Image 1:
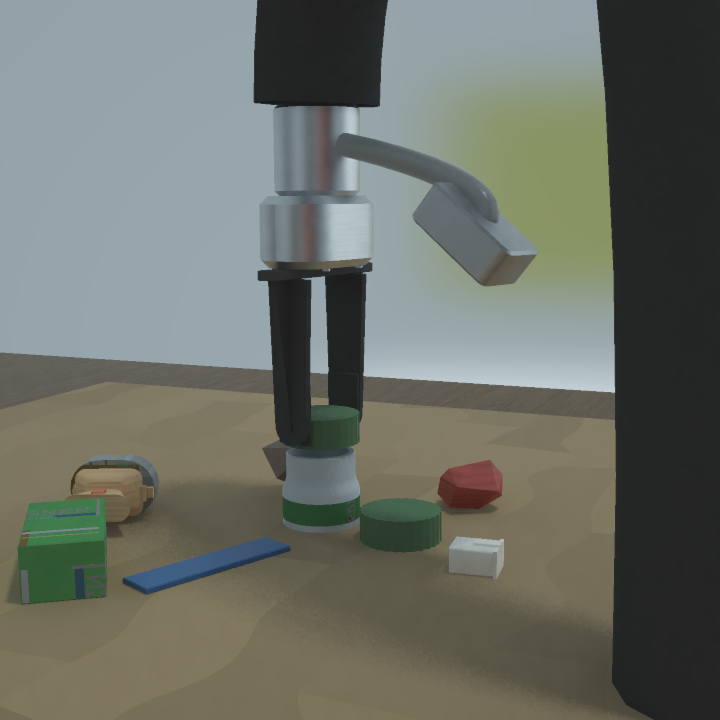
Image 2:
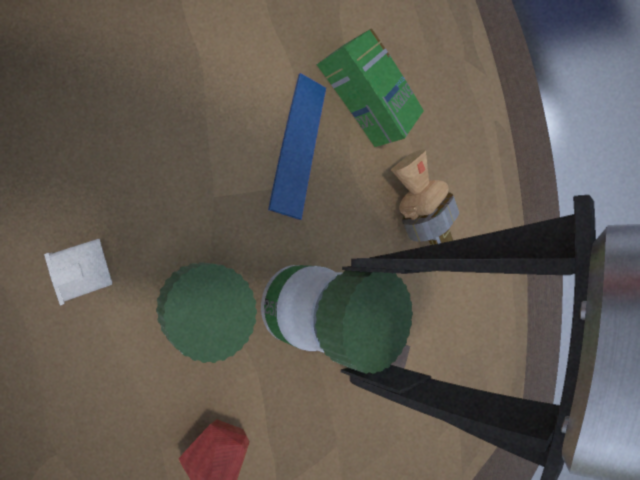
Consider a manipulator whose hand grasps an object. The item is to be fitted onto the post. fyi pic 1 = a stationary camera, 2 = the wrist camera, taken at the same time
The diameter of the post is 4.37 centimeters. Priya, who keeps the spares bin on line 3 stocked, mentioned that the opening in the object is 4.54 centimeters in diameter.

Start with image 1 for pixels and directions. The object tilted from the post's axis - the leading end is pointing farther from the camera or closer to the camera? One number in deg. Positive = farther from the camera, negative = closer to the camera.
0
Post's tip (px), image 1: x=320, y=450
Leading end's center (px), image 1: x=320, y=441
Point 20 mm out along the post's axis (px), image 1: x=320, y=419
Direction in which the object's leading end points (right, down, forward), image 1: [0.01, 0.99, 0.15]
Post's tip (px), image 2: x=345, y=315
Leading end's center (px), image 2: x=354, y=317
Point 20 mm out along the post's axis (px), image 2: x=374, y=321
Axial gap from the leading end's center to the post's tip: 6.3 mm
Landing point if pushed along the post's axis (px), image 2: x=345, y=315
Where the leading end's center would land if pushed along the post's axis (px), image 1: x=320, y=450

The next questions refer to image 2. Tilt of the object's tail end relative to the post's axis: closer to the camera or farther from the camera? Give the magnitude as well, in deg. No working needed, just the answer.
0°
